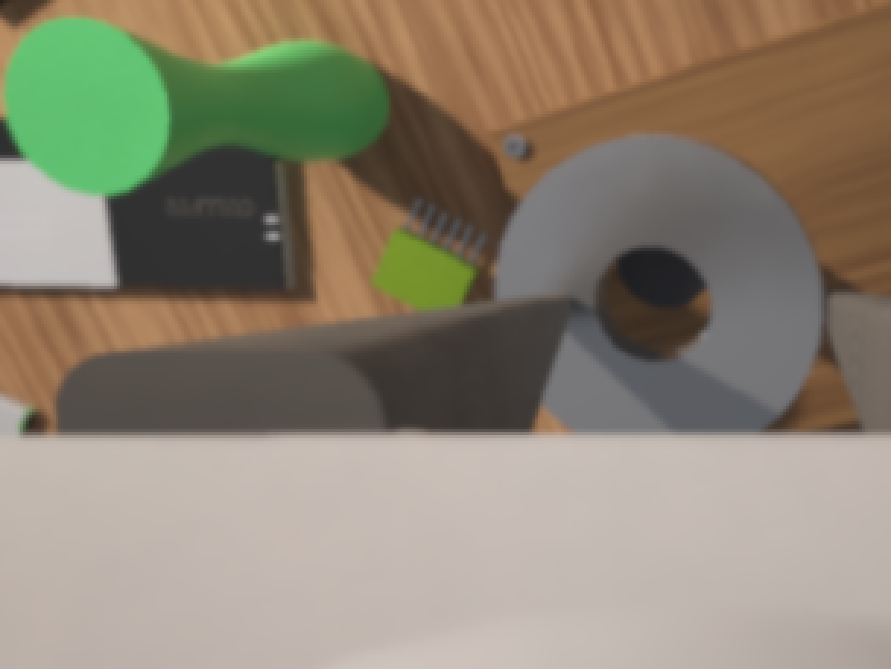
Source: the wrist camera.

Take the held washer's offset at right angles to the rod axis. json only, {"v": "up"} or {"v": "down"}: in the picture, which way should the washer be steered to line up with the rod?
{"v": "up"}
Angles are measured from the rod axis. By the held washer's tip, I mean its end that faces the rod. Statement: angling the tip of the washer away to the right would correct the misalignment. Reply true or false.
false
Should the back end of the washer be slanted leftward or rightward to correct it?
It should be slanted rightward.
